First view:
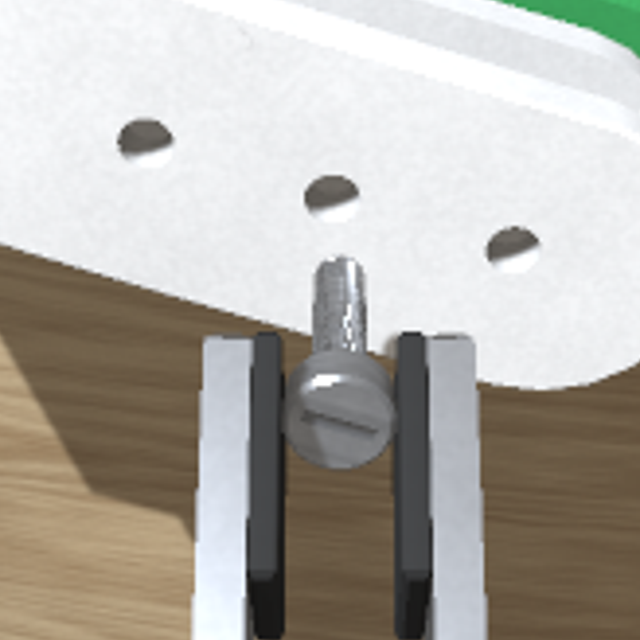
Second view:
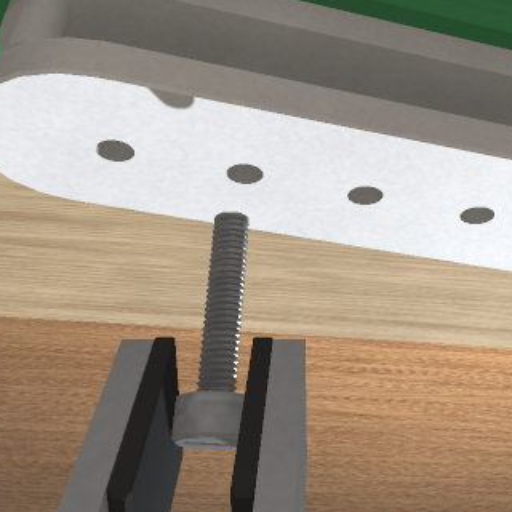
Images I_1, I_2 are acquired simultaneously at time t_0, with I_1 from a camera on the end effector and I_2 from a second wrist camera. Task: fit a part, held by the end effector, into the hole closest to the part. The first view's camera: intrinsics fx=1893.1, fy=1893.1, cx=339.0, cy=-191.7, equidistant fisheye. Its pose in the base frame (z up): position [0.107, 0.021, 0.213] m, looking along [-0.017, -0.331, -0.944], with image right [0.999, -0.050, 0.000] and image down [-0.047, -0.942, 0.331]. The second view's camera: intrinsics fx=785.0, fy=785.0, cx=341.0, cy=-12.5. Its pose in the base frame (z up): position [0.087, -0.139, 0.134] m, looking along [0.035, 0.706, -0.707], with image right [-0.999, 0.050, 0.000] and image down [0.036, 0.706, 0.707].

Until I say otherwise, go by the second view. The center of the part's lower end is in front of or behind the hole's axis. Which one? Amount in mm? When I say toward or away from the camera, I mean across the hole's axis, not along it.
3 mm in front
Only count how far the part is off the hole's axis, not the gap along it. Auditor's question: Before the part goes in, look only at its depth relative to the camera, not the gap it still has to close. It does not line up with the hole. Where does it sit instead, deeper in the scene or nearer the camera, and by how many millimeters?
Nearer the camera, 3 mm
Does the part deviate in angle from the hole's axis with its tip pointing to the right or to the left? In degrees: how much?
1 degree left
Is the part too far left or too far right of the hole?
left
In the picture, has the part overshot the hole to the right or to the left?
It has overshot to the left.
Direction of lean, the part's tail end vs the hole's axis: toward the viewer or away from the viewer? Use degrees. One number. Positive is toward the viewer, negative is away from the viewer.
-6
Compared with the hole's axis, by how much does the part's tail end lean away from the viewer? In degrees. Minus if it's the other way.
6
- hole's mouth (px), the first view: x=332, y=199
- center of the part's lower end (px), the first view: x=339, y=277
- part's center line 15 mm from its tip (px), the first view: x=339, y=373
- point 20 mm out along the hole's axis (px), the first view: x=331, y=344
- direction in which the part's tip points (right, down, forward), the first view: [0.00, -0.22, 0.98]
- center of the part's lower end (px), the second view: x=231, y=218
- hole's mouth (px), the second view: x=244, y=174
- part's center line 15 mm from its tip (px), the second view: x=218, y=362
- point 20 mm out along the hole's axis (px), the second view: x=228, y=344
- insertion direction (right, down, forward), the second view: [0.00, -0.71, 0.71]
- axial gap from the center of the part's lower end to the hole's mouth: 7 mm
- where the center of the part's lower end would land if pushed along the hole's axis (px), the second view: x=238, y=161
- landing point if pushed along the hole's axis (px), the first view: x=339, y=227
